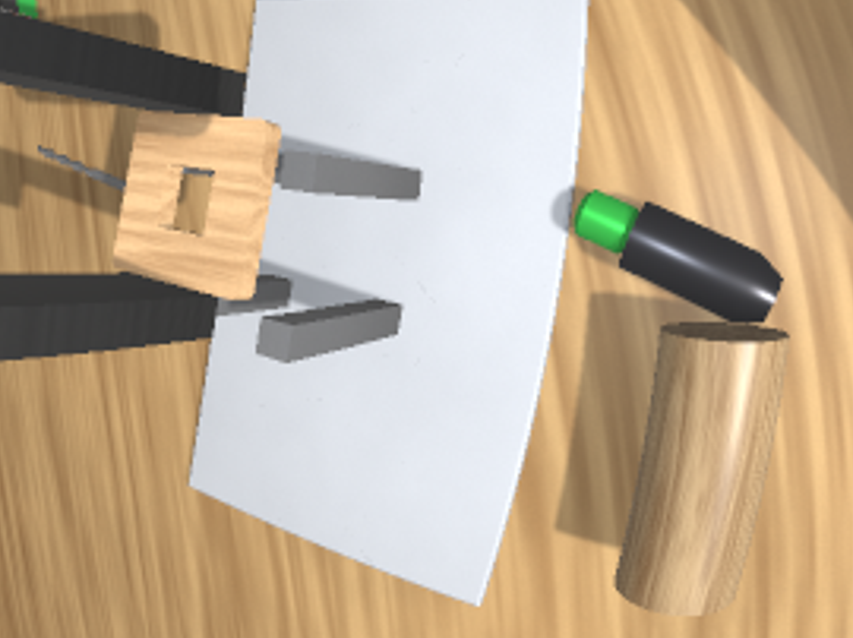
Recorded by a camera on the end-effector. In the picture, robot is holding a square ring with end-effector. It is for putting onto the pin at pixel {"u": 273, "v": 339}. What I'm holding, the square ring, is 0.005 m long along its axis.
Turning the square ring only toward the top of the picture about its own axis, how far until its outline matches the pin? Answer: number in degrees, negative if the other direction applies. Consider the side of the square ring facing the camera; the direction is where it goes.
-1
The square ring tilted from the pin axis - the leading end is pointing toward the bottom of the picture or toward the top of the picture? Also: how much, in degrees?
down, 4°
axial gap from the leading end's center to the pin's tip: 0.0181 m
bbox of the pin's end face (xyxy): [255, 316, 292, 363]
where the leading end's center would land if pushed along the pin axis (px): (256, 204)
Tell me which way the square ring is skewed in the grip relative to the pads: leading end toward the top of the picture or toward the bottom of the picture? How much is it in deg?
Can't tell exactly from this view: probably between 6° up and 24° down. I'd look again from closer, or from another side.
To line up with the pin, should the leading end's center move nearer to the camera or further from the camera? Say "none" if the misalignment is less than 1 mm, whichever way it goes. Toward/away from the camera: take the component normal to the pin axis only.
nearer
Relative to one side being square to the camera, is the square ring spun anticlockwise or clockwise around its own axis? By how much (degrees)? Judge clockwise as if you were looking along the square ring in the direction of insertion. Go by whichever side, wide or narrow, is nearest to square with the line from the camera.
0°
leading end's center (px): (200, 201)
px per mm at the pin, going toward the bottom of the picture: 4.8
